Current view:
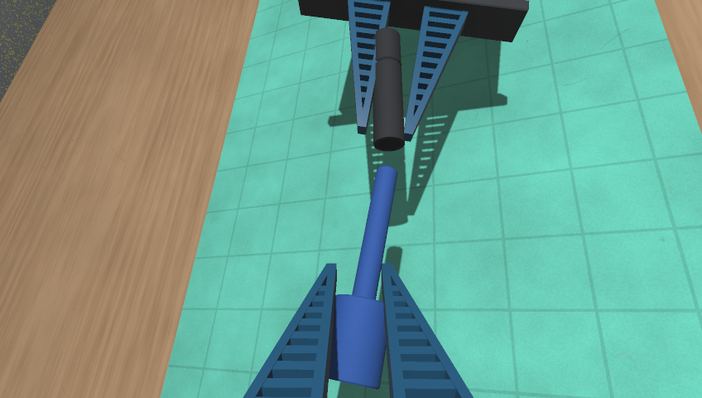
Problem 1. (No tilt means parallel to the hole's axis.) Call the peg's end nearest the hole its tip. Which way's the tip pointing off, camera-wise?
Away from the camera.
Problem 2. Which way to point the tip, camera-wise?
Toward the camera.
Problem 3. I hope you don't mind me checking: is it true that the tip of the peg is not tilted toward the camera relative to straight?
Yes
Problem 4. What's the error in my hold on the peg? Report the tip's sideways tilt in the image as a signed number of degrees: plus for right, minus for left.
10.7°
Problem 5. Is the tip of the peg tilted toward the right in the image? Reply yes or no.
yes
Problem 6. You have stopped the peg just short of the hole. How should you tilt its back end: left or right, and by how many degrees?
Right, 10.7°
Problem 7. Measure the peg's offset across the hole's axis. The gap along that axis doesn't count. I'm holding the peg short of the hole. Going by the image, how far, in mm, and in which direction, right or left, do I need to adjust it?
0.9 mm, right
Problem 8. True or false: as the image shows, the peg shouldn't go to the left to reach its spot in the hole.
True
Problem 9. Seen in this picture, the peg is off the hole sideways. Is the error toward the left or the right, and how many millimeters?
Toward the left, 0.9 mm
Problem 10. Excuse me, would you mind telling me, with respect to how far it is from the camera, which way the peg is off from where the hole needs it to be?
Too near the camera
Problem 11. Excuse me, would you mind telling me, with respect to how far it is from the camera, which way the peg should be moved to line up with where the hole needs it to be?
Farther from the camera
